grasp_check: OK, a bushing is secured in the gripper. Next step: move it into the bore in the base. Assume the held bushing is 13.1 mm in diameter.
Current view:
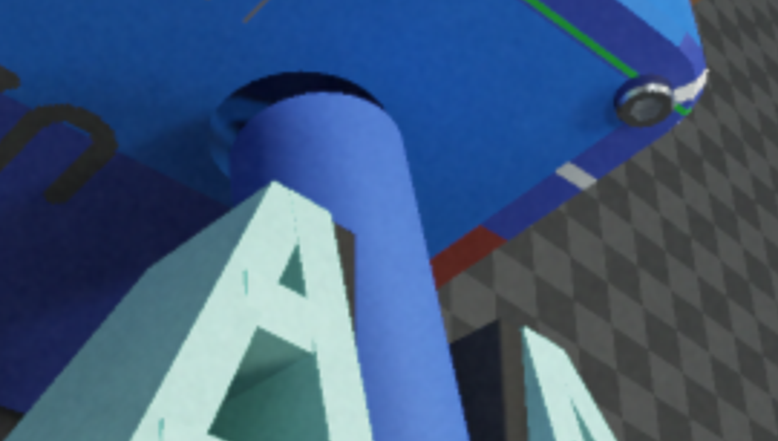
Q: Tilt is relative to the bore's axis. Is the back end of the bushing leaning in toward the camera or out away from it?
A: toward
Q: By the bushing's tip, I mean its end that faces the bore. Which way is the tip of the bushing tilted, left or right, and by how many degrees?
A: Left, 5 degrees
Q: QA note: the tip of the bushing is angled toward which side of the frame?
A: Left
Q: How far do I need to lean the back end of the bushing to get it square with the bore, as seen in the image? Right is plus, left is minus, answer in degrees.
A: -5°
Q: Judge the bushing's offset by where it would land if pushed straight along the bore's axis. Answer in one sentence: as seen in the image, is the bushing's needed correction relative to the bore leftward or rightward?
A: Its needed correction is leftward.
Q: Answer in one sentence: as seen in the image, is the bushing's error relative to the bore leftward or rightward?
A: Its error is rightward.
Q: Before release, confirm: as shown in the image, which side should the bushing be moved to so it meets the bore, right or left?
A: Left
